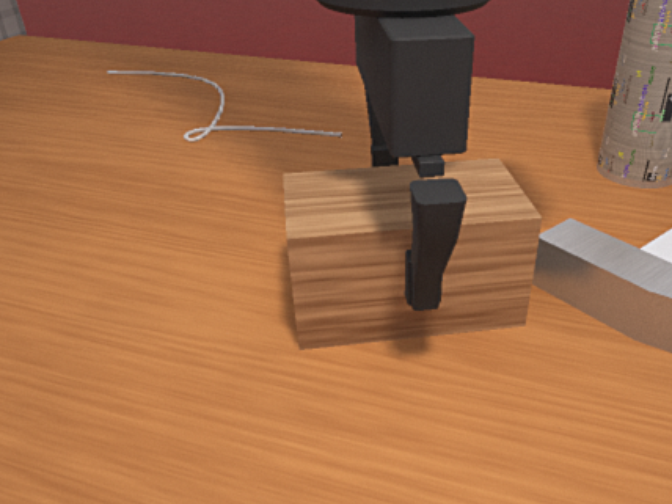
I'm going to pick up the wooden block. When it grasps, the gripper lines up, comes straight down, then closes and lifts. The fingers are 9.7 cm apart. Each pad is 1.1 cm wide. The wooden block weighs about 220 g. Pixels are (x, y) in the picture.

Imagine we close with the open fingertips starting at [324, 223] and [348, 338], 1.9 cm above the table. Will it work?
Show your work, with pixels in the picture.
Way in: clear.
The fingers overlap it by 3.8 cm from their tips.
Width at the pads: 6.0 cm
Once gripped, the pads press on it head-on.
Weight: about 220 g
Center of mass: [403, 249], 3.3 cm horizontally from the middle of where it's gripped
The pads can hold that.
Answer: Yes
